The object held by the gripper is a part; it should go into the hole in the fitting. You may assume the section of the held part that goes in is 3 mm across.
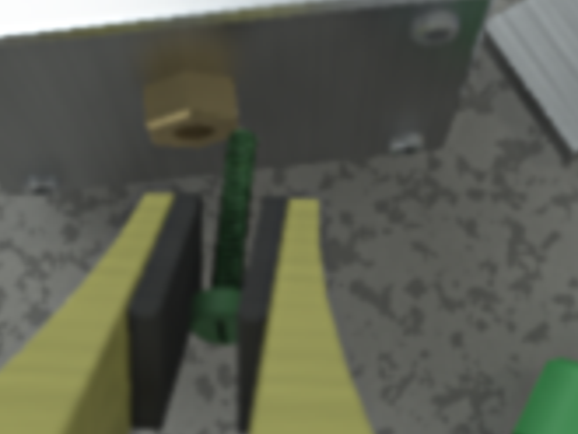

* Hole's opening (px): (194, 132)
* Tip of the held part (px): (242, 138)
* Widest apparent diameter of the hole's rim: 42 px
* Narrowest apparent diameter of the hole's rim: 15 px
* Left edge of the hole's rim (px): (173, 134)
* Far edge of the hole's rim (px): (195, 139)
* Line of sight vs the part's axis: 52°
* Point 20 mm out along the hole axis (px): (212, 335)
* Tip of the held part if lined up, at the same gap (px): (195, 148)
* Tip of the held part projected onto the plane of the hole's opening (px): (240, 122)
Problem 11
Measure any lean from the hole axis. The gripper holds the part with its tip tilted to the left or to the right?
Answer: The tip is tilted to the right.
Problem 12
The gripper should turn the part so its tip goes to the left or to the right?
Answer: So the tip goes to the left.
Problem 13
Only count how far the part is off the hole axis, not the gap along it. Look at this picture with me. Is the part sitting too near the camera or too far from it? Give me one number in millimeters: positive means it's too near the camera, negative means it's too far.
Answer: +1.5 mm
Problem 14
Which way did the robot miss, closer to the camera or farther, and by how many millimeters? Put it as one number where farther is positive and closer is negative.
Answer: -1.5 mm
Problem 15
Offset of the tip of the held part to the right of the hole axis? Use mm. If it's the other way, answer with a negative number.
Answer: 4.6
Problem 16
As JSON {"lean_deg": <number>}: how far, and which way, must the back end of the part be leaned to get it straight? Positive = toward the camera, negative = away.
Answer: {"lean_deg": -19}
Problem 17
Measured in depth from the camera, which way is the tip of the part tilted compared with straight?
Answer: Away from the camera
